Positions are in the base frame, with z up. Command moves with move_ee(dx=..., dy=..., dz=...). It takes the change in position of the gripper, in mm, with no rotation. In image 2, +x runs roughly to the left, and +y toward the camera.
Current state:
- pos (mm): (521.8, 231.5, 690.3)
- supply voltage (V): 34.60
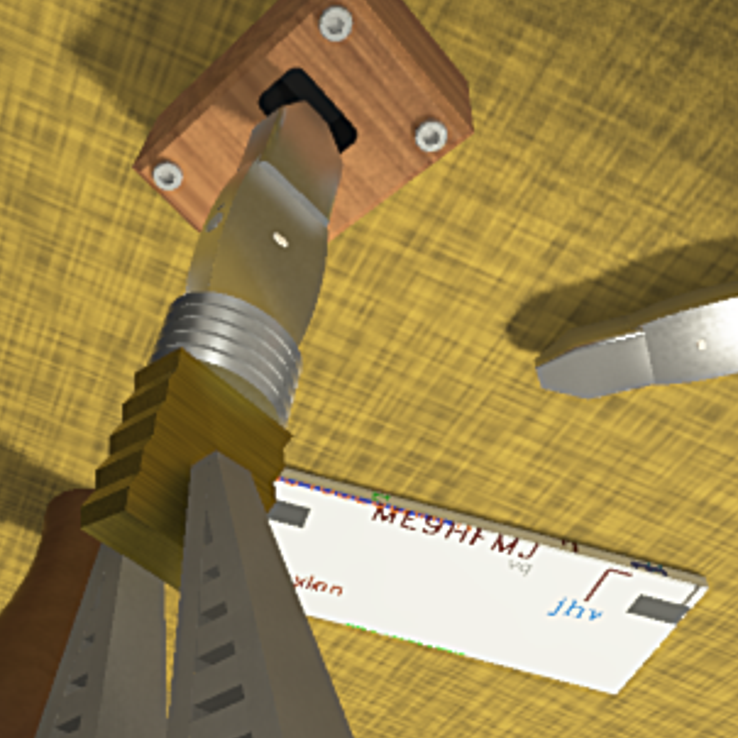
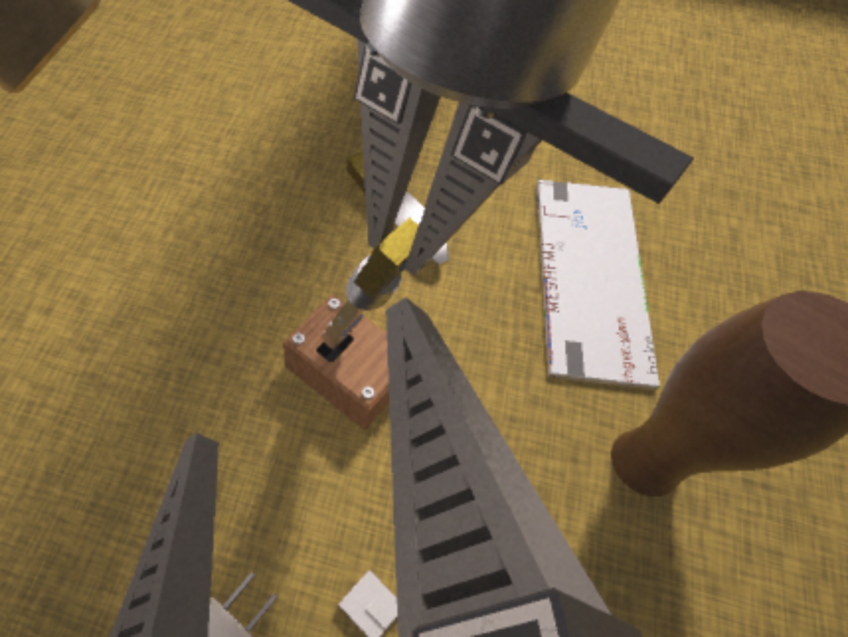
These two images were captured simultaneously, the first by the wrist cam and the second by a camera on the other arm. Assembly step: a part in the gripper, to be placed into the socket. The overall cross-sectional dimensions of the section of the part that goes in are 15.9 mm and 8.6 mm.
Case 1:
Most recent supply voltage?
34.60 V

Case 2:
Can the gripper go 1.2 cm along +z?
move_ee(dx=0.0, dy=0.0, dz=12.0)
